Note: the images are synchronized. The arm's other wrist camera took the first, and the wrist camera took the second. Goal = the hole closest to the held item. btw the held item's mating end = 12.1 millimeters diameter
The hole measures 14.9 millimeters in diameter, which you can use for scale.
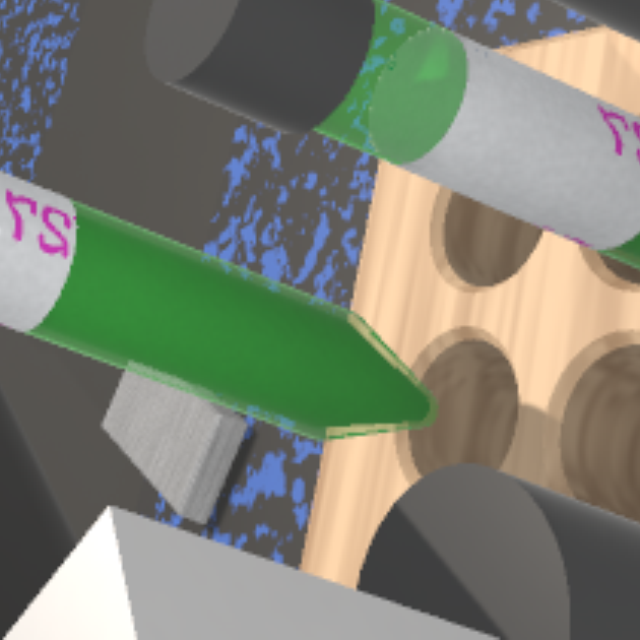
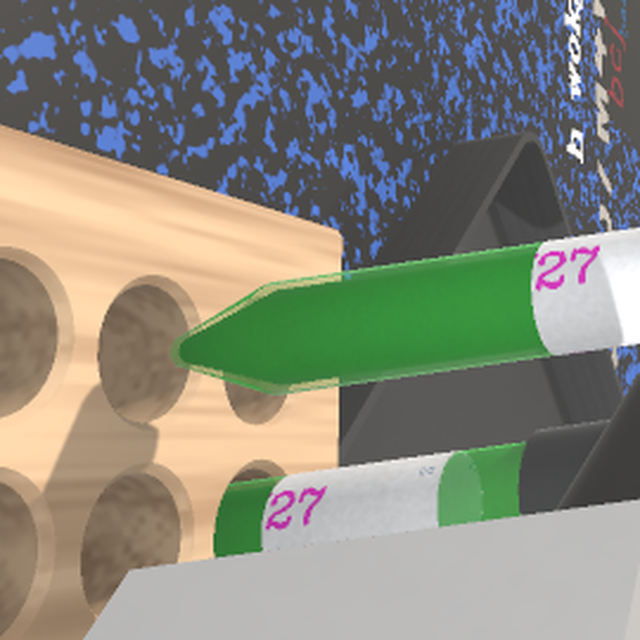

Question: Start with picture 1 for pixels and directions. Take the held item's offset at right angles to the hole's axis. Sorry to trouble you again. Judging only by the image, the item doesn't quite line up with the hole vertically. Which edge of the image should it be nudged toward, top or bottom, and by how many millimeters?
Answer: Top, 0.6 mm
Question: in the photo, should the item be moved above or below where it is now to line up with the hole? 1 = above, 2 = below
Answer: 1
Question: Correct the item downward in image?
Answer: No
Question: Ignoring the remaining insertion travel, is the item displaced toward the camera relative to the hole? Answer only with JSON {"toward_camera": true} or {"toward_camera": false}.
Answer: {"toward_camera": true}
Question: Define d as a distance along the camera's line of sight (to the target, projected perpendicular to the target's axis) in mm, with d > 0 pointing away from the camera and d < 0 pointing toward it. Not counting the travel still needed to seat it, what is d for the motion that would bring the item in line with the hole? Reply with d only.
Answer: 0.7
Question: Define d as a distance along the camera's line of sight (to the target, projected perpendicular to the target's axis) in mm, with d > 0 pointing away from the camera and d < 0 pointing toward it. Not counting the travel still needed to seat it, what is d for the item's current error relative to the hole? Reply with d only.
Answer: -0.7
